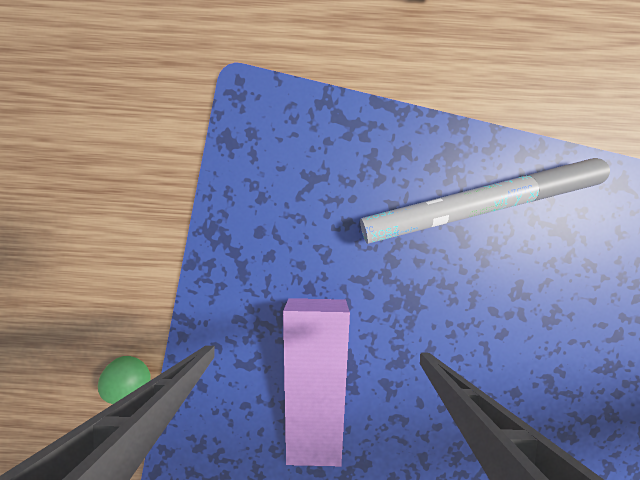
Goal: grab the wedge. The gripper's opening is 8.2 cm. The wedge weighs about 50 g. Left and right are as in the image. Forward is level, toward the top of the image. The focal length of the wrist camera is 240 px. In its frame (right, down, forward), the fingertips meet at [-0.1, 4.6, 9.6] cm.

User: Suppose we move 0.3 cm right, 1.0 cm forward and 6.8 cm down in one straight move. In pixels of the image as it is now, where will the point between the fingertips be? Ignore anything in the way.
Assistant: [322, 284]

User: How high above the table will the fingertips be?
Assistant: -0.6 cm

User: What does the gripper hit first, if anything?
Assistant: The table
